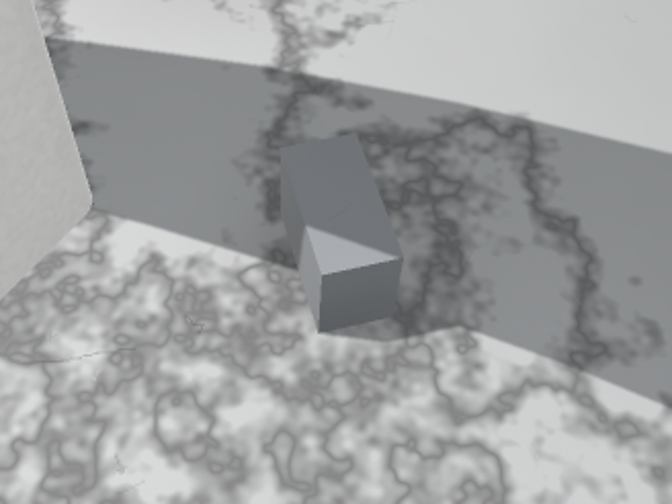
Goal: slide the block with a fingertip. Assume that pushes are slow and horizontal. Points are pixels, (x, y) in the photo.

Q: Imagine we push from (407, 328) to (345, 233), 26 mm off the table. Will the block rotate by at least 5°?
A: No.
